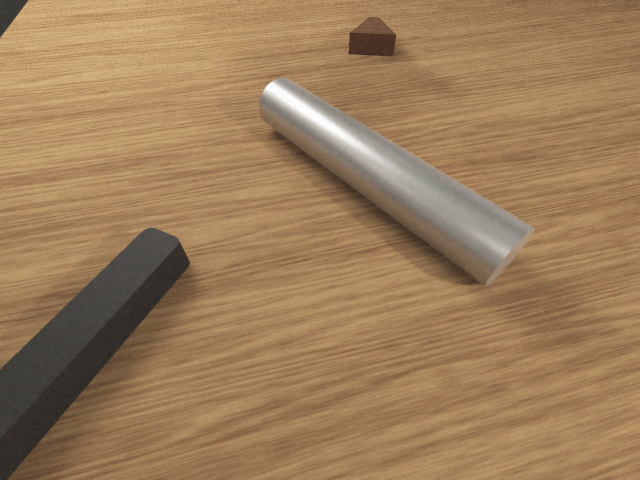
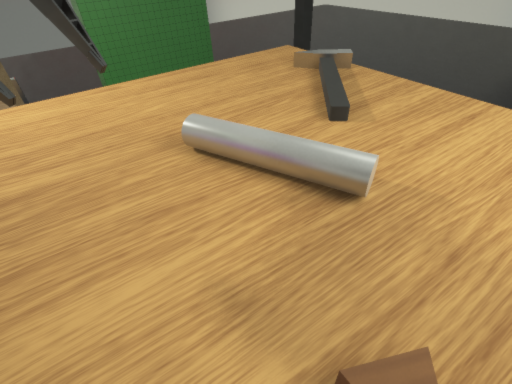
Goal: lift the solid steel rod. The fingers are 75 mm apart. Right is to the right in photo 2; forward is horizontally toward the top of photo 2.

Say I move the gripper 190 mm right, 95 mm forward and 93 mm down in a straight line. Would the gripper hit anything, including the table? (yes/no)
yes
